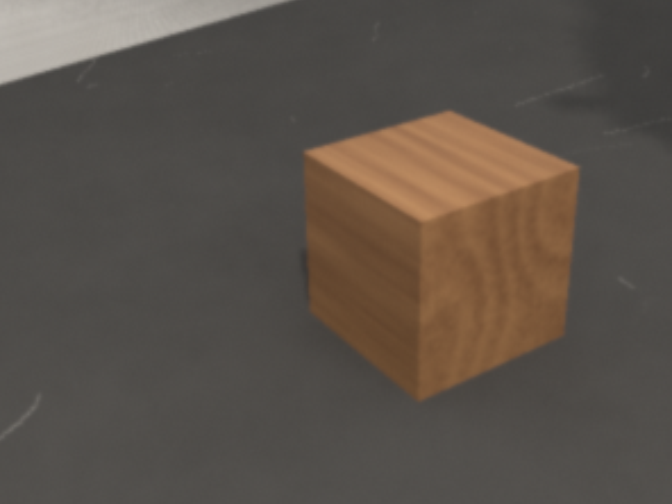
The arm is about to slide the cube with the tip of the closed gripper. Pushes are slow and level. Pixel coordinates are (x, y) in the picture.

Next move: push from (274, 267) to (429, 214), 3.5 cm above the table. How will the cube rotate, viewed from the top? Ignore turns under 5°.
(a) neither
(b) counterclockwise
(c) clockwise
a
